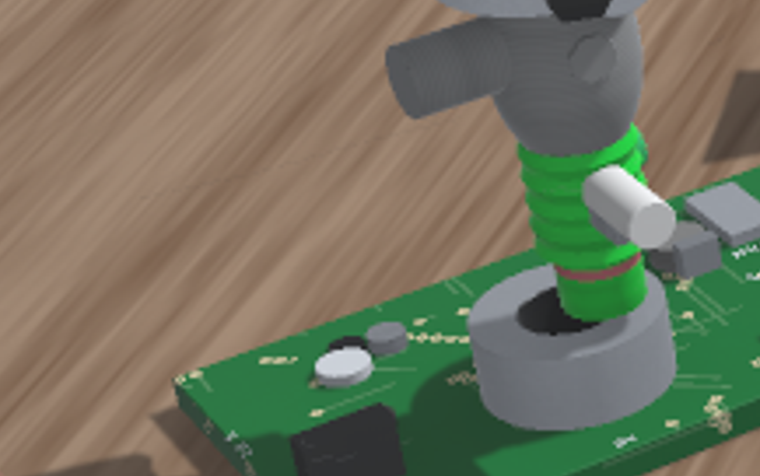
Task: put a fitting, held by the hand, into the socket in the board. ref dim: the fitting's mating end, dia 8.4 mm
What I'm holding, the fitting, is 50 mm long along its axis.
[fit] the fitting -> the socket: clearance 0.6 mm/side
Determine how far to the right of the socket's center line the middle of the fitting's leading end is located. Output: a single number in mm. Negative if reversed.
3.7
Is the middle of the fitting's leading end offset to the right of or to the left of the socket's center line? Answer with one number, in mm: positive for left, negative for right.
-3.7
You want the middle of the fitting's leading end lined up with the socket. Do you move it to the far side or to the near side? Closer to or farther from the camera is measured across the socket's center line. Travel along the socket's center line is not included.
Far side
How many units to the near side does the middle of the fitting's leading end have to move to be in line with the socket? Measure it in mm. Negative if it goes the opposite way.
-3.7
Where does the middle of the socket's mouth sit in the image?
(566, 308)
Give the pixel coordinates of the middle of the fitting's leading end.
(604, 299)
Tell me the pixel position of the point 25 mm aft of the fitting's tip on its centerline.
(565, 71)
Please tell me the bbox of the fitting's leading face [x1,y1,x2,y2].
[563, 278, 645, 320]
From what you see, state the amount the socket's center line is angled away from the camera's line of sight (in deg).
60°
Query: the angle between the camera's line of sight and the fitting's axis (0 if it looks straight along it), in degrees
60°
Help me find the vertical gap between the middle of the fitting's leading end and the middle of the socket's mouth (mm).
2.4 mm
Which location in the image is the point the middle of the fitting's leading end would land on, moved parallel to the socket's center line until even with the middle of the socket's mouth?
(608, 320)
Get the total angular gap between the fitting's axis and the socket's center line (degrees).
0°
